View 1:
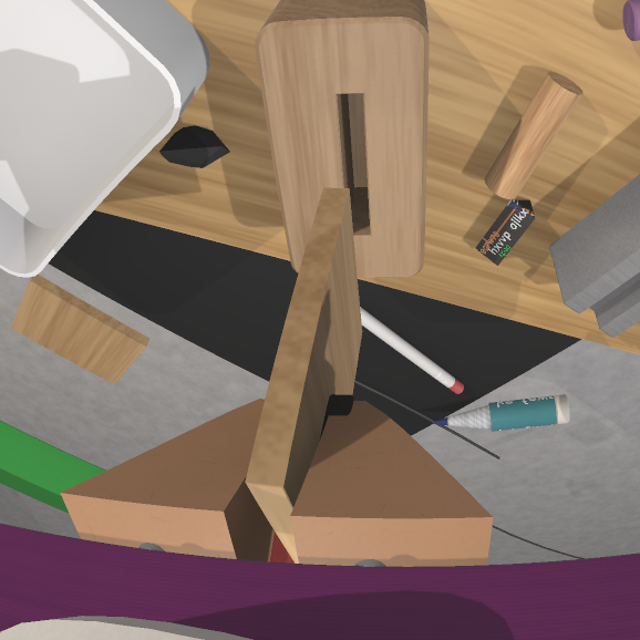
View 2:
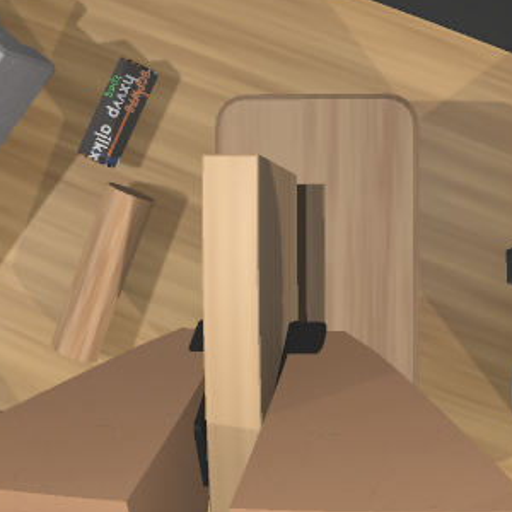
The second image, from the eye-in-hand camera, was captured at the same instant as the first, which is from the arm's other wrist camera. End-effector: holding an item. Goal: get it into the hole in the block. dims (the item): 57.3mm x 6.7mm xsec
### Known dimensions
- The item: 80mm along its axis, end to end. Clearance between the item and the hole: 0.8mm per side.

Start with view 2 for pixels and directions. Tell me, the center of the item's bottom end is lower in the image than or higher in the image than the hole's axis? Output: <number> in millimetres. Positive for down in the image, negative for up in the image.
-2.9

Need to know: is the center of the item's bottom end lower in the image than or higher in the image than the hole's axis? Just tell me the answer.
Higher

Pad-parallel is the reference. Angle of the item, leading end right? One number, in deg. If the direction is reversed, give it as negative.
-4

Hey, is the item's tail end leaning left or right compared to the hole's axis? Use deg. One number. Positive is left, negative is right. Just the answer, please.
-4

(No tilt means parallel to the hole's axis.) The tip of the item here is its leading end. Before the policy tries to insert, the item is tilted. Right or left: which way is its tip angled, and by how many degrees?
Left, 4 degrees

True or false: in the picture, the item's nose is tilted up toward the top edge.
False

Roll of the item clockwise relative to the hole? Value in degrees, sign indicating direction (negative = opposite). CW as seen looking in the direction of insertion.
0
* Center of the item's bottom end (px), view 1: (345, 267)
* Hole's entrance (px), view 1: (354, 170)
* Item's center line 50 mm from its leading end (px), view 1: (315, 418)
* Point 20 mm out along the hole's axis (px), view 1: (350, 205)
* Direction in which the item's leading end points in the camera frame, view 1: [0.07, -0.75, 0.66]
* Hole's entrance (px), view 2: (308, 298)
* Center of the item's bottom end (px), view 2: (281, 313)
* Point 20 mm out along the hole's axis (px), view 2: (298, 309)
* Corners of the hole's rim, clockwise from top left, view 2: (291, 184), (323, 184), (325, 408), (294, 407)
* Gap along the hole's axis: 45.9 mm
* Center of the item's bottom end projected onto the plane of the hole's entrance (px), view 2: (307, 286)
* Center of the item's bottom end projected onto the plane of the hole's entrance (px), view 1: (355, 177)
